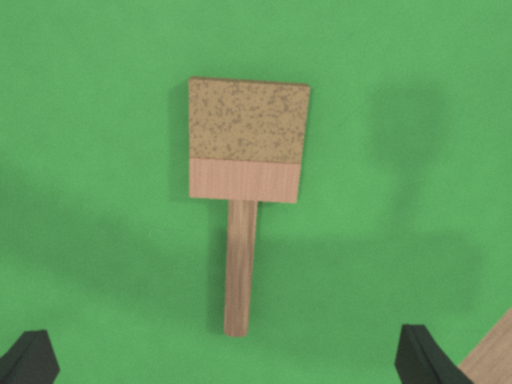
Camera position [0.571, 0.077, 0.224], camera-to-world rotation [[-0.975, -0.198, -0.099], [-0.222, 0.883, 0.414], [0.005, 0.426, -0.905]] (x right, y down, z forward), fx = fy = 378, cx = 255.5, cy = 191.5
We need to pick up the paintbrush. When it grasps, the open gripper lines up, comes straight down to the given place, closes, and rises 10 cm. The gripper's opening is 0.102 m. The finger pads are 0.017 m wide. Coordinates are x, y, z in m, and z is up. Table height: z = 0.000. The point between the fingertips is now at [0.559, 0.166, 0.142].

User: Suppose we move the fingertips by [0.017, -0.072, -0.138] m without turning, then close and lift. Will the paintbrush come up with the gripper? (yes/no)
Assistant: no

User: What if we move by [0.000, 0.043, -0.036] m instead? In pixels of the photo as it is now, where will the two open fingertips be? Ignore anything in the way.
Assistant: [94, 353] and [330, 349]

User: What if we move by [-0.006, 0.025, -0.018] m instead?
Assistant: [96, 360] and [371, 355]

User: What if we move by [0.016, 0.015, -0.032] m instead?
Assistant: [52, 303] and [316, 298]
